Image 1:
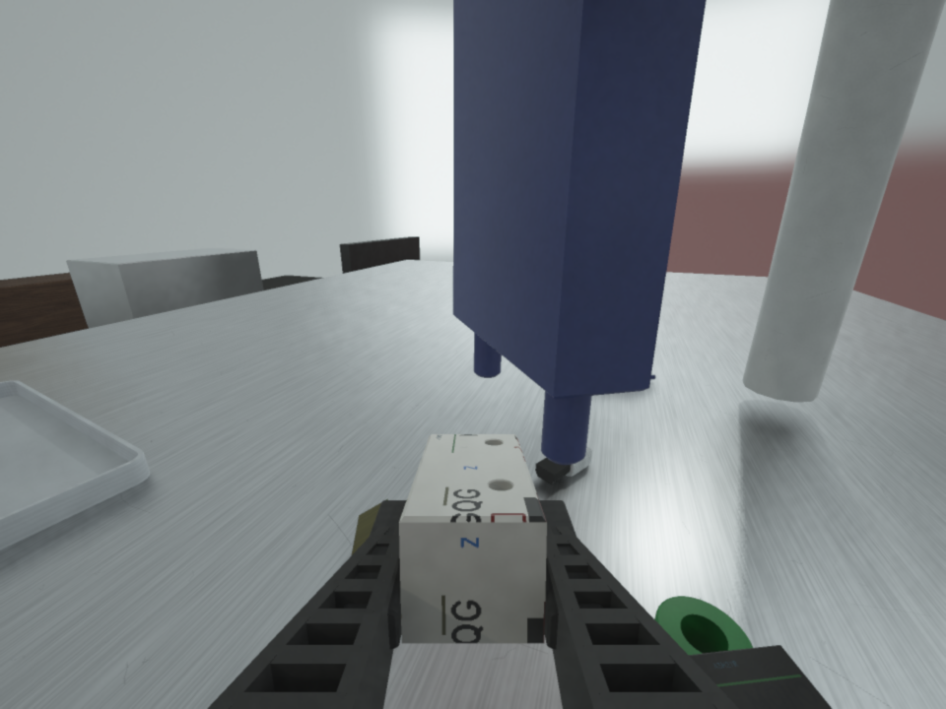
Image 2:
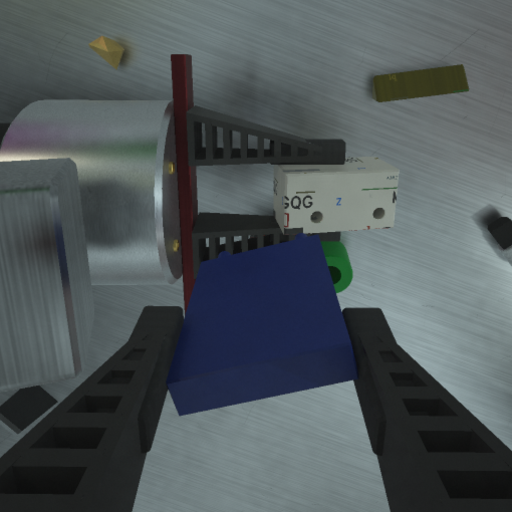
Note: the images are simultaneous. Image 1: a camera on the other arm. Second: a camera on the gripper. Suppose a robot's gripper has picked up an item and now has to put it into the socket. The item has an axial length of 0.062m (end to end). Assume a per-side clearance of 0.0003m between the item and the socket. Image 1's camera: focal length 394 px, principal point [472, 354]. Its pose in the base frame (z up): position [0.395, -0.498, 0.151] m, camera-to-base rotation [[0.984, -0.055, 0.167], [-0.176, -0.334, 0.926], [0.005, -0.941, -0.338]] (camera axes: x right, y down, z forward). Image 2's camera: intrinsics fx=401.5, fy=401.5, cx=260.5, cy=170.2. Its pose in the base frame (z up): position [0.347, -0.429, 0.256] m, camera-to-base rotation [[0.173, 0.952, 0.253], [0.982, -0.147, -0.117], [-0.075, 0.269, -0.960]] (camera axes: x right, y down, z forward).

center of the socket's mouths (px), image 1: [496, 460]
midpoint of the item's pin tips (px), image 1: [516, 405]
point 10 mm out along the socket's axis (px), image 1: [496, 422]
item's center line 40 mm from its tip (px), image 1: [531, 85]
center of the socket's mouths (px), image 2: [348, 215]
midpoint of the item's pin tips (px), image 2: [262, 247]
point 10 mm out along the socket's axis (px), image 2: [357, 224]
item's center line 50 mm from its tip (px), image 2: [262, 343]
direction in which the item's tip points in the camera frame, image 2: [0.01, -0.28, 0.96]
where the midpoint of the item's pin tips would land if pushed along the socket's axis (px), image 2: [253, 221]
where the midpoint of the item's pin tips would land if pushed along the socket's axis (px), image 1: [514, 565]
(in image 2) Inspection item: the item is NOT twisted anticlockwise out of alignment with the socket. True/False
False
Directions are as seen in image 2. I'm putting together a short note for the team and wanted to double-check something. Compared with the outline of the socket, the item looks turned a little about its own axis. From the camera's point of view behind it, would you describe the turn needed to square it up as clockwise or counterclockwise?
Clockwise
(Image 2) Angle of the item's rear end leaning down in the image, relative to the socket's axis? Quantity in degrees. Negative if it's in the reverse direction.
1
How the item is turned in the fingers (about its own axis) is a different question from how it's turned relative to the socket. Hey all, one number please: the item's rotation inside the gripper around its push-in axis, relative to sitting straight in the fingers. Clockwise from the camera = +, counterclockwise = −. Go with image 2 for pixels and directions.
-15°
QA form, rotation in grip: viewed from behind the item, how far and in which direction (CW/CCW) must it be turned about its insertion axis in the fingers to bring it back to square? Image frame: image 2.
15° CW
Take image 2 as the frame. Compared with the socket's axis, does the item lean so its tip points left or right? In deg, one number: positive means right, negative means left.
10
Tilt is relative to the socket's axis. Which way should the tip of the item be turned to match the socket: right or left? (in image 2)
Left
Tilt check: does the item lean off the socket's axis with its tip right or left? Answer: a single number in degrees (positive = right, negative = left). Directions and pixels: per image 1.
-2
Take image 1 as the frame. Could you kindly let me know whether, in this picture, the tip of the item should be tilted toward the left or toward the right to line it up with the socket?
The tip should be tilted toward the right.
